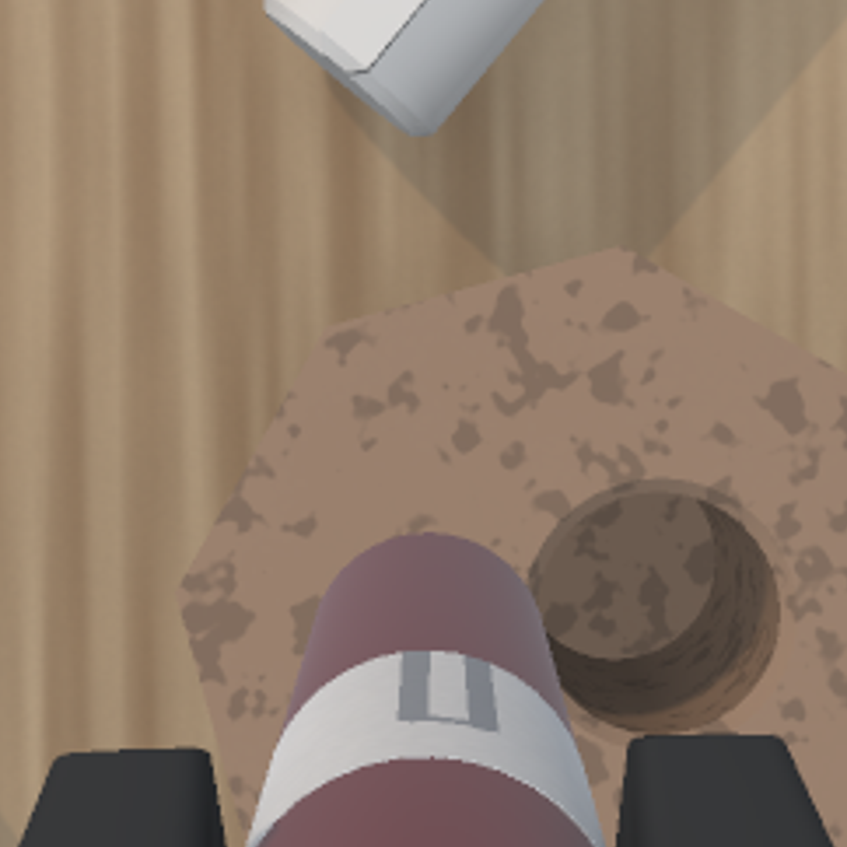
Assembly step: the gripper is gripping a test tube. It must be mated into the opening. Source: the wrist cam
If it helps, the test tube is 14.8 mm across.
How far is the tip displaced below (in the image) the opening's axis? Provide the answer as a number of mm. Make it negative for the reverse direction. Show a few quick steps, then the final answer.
Tip at x=428, y=646, opening at x=659, y=615
Gap along the axis ≈ 19.6 mm
Pushed straight in, it lands at x=427, y=609
Its miss has a component of 5.8 px up in the image
Scale that way ≈ 13.98 px/mm
Offset = 5.8 / 13.98 = 0.4 mm
Answer: -0.4

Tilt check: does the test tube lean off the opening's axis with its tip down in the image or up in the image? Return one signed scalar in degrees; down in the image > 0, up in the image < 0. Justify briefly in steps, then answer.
Tip at x=428, y=646
30 mm back along its center line: x=427, y=743
If it were straight, that would be at x=429, y=723
The difference has a component of 20.5 px down in the image
At about 19.3 px/mm, that's 20.5 / 19.3 = 1.1 mm
Its tail end leans asin(1.1 / 30) = 2° that way, so its tip points up in the image
Answer: -2

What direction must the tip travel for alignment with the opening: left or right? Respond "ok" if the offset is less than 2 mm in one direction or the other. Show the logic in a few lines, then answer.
Tip at x=428, y=646, opening at x=659, y=615
Gap along the axis ≈ 19.6 mm
Pushed straight in, it lands at x=427, y=609
Its miss has a component of 232.6 px left
Scale that way ≈ 14.04 px/mm
Offset = 232.6 / 14.04 = 16.6 mm
Answer: right

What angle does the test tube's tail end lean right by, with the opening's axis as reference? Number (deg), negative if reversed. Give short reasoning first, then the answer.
Tip at x=428, y=646
30 mm back along its center line: x=427, y=743
If it were straight, that would be at x=429, y=723
The difference has a component of 2.6 px left
At about 19.43 px/mm, that's 2.6 / 19.43 = 0.1 mm
Its tail end leans asin(0.1 / 30) = 0° that way
Answer: 0

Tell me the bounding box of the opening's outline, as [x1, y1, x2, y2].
[537, 493, 782, 737]

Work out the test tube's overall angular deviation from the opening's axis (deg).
2
